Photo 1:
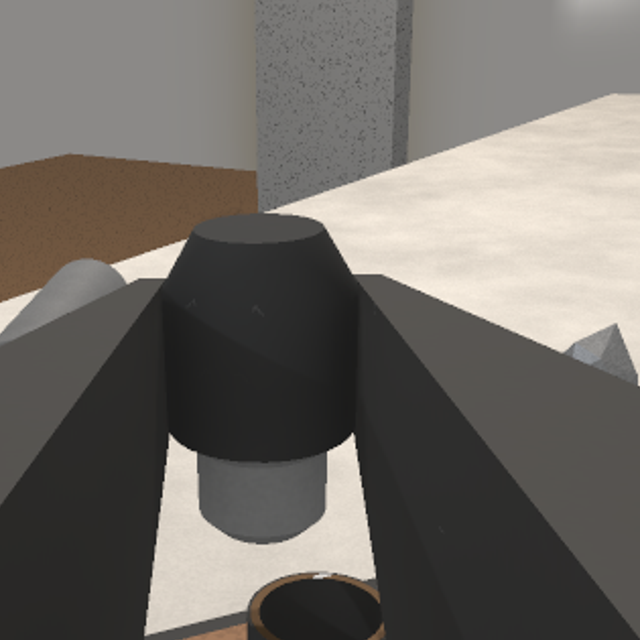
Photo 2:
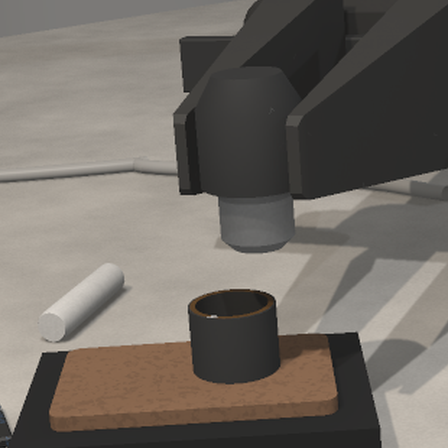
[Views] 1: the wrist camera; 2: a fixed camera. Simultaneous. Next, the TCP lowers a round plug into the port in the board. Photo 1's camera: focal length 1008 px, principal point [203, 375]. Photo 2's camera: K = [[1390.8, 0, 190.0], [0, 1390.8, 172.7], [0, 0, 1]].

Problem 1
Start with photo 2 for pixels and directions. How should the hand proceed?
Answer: Shift the round plug 7 mm left and 3 mm to the far side. Then push it straight in.
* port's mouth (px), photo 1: [320, 612]
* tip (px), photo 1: [262, 521]
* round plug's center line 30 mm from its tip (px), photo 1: [259, 296]
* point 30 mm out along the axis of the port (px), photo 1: [323, 403]
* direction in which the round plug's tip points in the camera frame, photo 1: [0.03, 0.93, 0.36]
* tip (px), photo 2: [258, 245]
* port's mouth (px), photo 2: [231, 303]
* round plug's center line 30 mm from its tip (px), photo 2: [249, 110]
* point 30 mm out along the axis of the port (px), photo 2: [221, 172]
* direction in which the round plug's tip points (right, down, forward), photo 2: [0.08, 0.97, 0.24]
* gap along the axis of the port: 14 mm
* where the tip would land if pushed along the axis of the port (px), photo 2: [263, 305]
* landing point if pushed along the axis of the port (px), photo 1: [263, 612]
